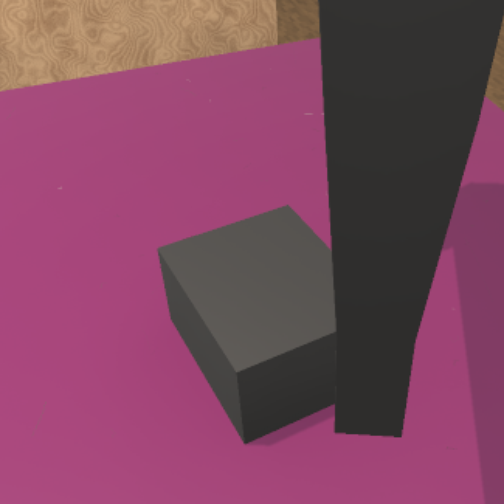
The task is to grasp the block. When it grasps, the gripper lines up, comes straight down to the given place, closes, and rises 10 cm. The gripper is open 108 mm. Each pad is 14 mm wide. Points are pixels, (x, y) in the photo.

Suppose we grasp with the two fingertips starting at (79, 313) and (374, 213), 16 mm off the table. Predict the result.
It's held firmly, and lifts cleanly.
